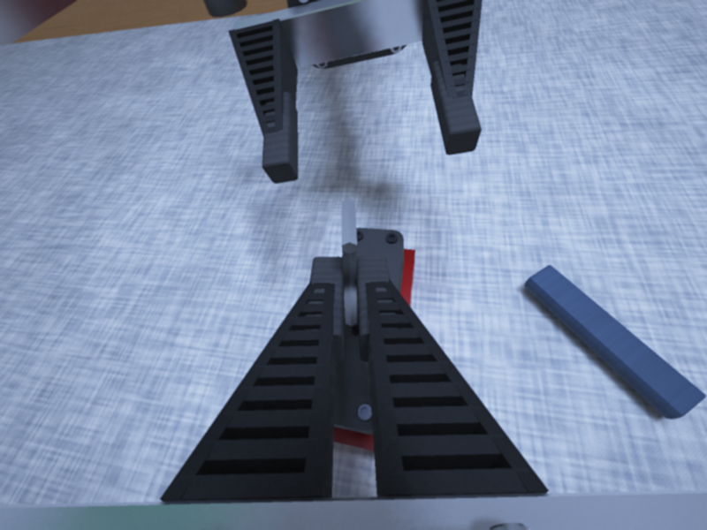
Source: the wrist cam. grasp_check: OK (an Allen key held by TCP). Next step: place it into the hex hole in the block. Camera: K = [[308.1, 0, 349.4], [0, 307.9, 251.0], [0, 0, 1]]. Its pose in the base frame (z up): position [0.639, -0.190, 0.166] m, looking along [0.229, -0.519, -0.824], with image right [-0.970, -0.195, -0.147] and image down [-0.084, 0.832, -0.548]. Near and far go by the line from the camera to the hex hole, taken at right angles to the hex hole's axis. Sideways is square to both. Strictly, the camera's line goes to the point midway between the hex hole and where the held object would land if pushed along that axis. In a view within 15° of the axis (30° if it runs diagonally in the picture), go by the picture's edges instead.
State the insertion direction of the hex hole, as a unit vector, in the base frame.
[0.00, 0.00, -1.00]
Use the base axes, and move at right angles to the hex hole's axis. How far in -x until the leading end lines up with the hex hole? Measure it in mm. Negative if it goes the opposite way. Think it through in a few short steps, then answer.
Move right ≈ 0.8 mm, along [-0.85, -0.52, 0.00]
Move away from the camera ≈ 0.0 mm, along [0.52, -0.85, 0.00]
x: 0.8 × -0.85 + 0.0 × 0.52 = -0.7 mm
Answer: 0.7
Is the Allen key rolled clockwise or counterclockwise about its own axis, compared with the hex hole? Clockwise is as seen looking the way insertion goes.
Counterclockwise
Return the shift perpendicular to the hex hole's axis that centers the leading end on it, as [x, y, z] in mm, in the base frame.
[-0.6, -0.4, 0.0]
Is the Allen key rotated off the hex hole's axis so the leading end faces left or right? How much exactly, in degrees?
Left, 10°
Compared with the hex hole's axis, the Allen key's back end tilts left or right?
Right
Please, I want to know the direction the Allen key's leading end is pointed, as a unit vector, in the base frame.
[0.11, 0.15, -0.98]
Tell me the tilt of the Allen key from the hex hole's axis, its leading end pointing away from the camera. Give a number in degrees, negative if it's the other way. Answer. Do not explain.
-4
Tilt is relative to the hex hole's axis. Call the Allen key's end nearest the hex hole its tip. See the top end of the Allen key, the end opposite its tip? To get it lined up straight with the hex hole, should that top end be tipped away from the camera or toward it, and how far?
Toward the camera, 4 degrees.
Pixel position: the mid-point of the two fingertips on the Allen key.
(349, 269)
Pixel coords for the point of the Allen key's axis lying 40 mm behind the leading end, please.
(349, 248)
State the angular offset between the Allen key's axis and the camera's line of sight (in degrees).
28°
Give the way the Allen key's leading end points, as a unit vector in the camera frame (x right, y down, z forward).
[0.01, 0.66, 0.75]
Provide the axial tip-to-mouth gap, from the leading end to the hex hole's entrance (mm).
11.5 mm
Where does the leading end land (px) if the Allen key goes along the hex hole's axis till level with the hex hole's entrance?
(355, 331)
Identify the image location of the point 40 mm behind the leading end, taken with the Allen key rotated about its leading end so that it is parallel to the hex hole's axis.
(328, 265)
